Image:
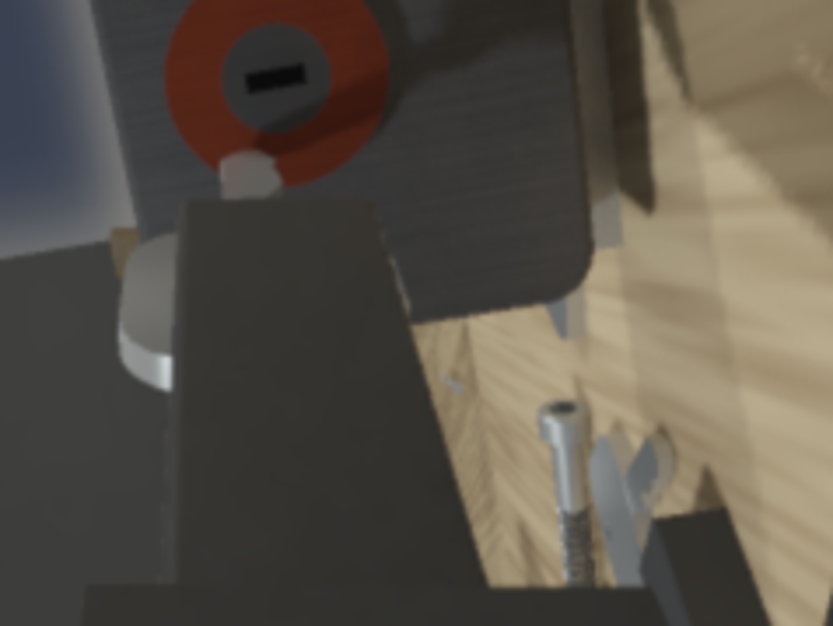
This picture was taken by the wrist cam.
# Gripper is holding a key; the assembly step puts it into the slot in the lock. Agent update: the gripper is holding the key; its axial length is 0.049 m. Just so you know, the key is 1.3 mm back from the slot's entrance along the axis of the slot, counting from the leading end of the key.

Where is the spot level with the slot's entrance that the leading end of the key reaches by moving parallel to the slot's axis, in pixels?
[249, 157]

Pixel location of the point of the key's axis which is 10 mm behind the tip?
[252, 193]

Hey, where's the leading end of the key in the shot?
[249, 159]

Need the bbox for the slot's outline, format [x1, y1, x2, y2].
[243, 62, 307, 94]

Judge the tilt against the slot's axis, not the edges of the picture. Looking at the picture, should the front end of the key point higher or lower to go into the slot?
lower

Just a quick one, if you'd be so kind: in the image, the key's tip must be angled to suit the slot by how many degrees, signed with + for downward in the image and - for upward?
+10°

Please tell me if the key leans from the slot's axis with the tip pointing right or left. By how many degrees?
2° left

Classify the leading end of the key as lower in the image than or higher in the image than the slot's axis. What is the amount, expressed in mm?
9 mm lower

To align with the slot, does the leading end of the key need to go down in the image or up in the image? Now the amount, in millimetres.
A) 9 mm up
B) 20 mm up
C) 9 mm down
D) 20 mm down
A

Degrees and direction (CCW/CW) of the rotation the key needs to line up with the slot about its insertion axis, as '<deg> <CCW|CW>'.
11 CCW

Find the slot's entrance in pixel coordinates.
[275, 78]

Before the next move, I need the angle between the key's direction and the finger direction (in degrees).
0

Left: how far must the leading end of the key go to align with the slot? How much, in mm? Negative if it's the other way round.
-3

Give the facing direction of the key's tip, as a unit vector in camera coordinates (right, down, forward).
[0.02, -0.46, 0.89]
